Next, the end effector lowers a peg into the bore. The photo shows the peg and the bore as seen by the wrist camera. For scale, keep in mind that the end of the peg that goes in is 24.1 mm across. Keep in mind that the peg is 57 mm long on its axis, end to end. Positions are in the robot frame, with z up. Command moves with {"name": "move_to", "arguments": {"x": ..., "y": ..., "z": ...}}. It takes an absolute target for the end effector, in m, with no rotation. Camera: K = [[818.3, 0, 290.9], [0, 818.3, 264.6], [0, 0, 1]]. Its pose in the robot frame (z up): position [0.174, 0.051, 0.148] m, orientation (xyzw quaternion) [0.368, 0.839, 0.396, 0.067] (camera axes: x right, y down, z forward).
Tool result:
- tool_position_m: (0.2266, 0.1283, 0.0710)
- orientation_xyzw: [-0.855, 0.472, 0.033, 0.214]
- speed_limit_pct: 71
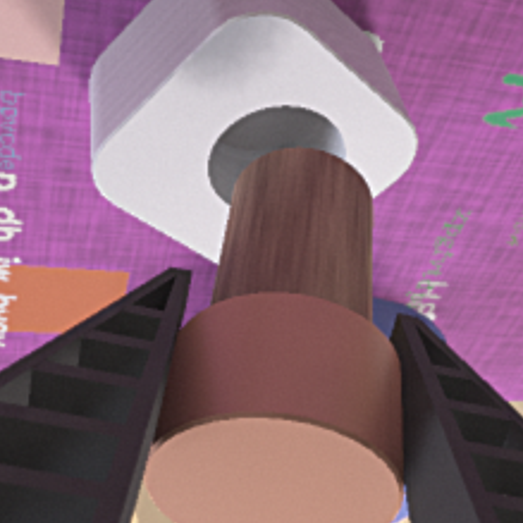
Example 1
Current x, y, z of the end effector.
(0.2266, 0.1283, 0.0710)
